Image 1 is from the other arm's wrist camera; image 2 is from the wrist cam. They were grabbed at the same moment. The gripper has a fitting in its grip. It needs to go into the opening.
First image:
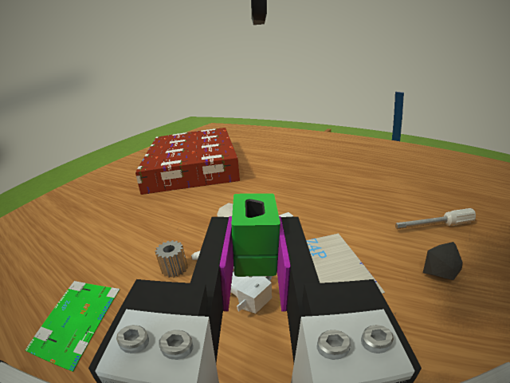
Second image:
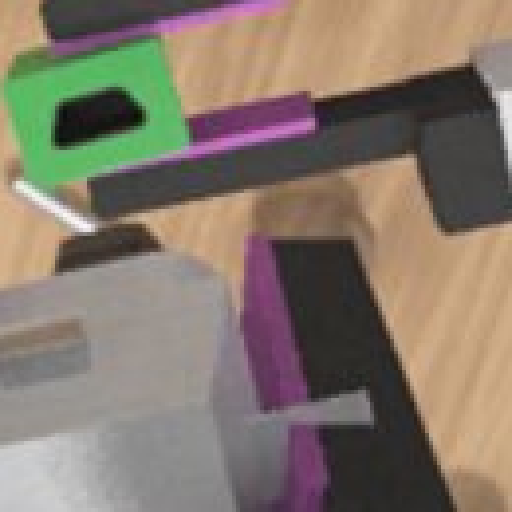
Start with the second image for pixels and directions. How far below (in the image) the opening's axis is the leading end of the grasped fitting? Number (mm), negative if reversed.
-1.5
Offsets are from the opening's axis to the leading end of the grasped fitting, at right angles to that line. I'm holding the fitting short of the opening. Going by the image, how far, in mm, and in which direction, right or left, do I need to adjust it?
1.8 mm, left
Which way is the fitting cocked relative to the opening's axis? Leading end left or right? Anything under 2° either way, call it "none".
none
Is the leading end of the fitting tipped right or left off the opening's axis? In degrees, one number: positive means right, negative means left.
1
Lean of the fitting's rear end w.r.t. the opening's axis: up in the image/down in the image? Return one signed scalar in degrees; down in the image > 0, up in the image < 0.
2
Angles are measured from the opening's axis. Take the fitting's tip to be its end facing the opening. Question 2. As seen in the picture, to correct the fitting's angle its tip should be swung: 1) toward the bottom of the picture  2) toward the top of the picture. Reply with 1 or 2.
1
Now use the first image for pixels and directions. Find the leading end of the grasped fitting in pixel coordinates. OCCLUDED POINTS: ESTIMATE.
[259, 22]
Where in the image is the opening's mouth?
[254, 207]
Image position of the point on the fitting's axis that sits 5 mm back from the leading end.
[258, 6]
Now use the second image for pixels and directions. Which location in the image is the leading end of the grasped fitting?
[106, 244]
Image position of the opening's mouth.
[95, 116]
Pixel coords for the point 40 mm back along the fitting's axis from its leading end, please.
[90, 444]
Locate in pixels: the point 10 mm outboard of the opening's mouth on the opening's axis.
[94, 132]
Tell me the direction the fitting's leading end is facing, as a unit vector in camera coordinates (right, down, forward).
[0.02, -0.24, 0.97]
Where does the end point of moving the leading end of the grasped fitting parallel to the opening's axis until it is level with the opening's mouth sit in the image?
[108, 105]
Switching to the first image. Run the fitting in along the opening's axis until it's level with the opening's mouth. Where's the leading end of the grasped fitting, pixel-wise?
[257, 210]
